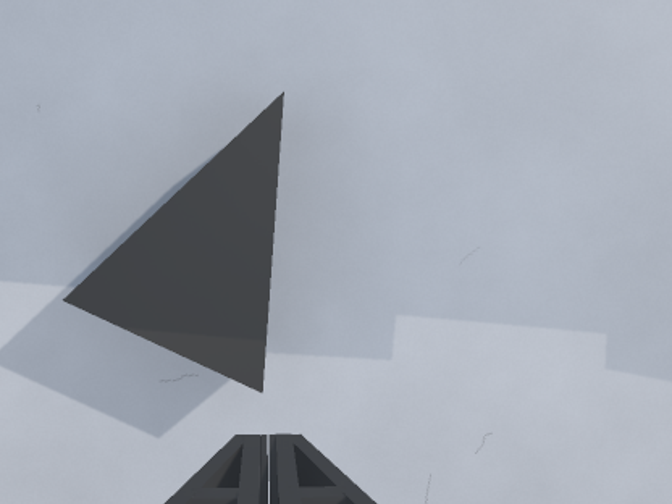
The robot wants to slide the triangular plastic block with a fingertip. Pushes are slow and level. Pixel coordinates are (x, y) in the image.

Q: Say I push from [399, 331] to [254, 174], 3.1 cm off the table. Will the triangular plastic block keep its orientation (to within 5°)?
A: No.
